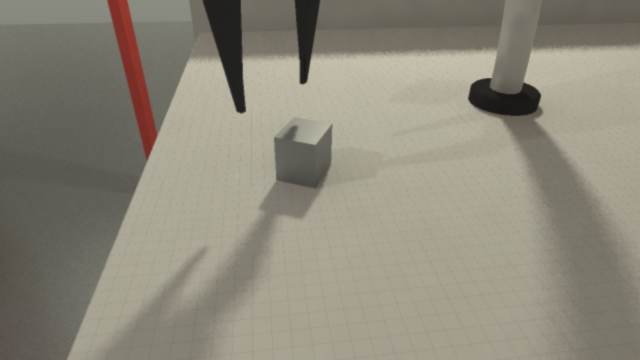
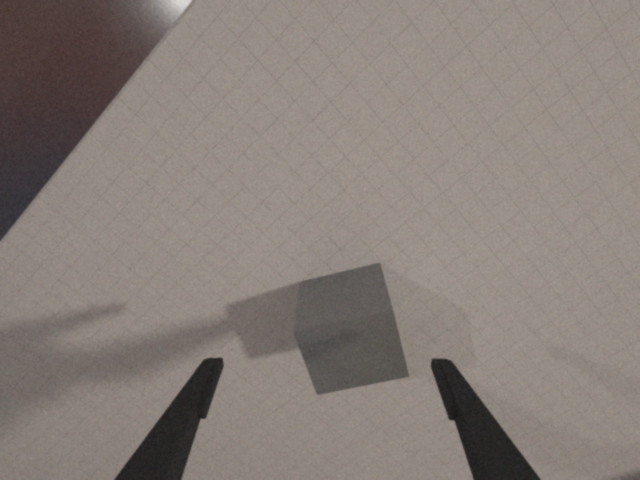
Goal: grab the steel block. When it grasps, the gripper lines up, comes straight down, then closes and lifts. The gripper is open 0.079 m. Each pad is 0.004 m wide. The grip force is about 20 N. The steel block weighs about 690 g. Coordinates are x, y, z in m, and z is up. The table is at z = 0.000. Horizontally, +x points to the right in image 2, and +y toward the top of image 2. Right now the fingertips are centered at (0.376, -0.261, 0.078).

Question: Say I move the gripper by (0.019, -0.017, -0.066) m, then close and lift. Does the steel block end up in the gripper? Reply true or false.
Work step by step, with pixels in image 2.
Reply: Open fingertips: (289, 304) and (432, 304)
Their height above the table: 0.012 m
Way in: clear.
The fingers overlap it by 0.035 m from their tips.
Width at the pads: 0.048 m
Once gripped, the pads press on it about 10° from head-on.
Weight: about 690 g
Center of mass: (350, 325), 0.006 m horizontally from the middle of where it's gripped
The pads can hold that.
Answer: true
